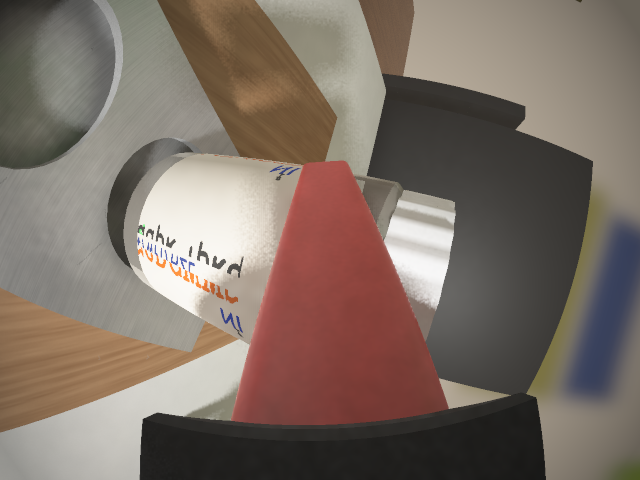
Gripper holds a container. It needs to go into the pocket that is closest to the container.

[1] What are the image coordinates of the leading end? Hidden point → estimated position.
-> (181, 223)
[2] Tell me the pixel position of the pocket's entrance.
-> (168, 208)
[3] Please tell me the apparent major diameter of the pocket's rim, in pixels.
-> 140
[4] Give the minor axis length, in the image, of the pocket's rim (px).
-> 104
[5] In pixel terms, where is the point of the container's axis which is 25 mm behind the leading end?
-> (229, 239)
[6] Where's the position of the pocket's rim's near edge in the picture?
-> (112, 186)
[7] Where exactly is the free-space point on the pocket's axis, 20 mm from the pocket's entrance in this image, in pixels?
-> (202, 220)
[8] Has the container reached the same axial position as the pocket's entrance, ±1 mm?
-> No
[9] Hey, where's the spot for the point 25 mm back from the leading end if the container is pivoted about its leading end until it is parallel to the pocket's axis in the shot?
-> (230, 240)
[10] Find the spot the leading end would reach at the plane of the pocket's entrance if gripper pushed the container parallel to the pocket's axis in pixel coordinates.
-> (170, 218)
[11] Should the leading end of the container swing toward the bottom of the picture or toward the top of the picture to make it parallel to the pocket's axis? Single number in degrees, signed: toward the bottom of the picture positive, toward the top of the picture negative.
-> -1
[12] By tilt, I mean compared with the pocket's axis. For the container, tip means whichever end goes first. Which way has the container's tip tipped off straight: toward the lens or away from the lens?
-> Away from the lens, by 2°.
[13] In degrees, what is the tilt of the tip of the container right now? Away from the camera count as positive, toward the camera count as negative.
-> +2°
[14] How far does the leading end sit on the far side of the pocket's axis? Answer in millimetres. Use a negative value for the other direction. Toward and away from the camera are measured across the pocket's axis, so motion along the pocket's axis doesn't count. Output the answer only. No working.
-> +2.8
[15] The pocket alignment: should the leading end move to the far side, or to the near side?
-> Near side
